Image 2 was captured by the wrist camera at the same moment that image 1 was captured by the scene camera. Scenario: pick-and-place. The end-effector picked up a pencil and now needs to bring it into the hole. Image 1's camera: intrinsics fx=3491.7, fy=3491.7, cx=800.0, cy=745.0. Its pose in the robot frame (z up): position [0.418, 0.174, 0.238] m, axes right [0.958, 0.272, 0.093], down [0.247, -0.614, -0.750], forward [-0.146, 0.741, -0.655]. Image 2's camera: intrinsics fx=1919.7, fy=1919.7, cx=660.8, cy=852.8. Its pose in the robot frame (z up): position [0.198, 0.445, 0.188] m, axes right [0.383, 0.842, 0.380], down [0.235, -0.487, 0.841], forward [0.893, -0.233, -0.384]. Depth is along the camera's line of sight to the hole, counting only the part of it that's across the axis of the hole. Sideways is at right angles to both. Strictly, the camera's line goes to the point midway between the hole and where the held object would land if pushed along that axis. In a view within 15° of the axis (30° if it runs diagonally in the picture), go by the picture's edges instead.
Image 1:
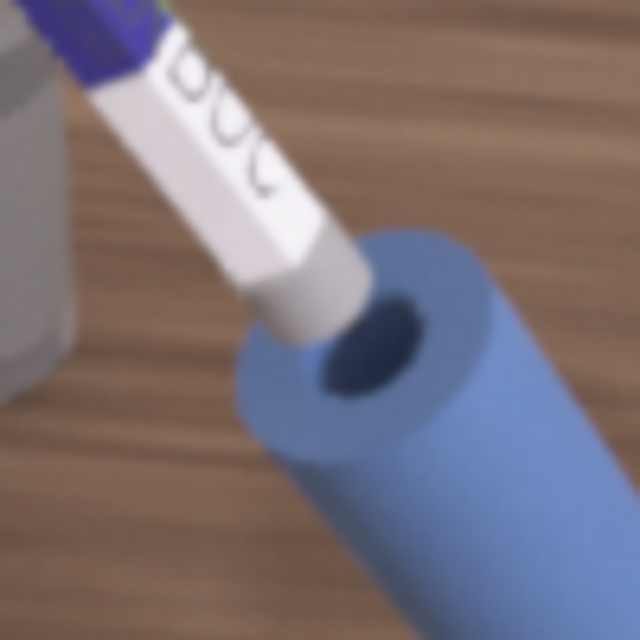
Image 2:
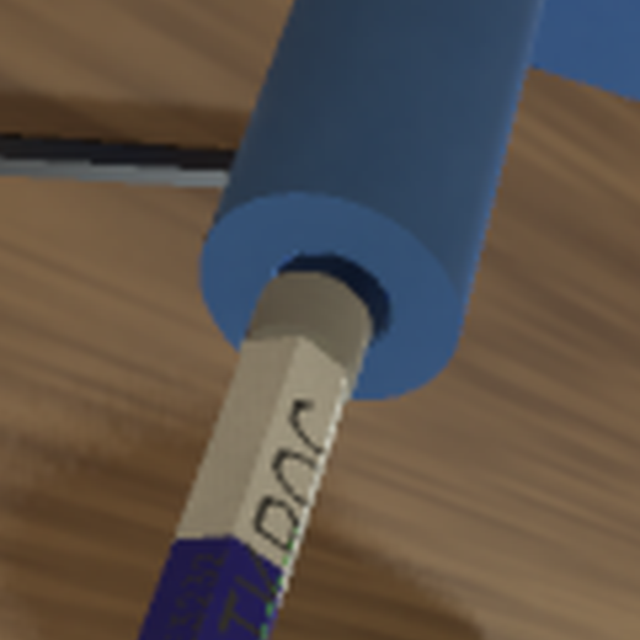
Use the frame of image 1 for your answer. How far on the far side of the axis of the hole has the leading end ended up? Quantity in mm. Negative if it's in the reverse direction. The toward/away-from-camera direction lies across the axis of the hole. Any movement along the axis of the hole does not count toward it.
2

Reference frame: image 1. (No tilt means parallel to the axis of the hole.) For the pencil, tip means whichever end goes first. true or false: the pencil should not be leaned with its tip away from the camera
false

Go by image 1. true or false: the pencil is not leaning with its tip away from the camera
true

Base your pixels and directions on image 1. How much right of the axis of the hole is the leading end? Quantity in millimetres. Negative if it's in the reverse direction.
-1

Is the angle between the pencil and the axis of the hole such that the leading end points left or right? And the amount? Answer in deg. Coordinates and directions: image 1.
Right, 0.8°
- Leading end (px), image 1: (322, 304)
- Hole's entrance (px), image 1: (363, 344)
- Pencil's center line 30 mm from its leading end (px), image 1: (136, 65)
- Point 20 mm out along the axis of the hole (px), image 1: (253, 196)
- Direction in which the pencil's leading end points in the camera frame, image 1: [0.37, 0.52, 0.77]
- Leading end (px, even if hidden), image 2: (317, 311)
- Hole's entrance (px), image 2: (330, 302)
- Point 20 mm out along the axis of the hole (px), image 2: (281, 461)
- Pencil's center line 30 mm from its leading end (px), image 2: (234, 553)
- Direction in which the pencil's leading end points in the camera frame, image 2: [0.12, -0.81, 0.58]
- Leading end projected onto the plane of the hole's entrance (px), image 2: (326, 280)
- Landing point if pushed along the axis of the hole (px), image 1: (343, 333)
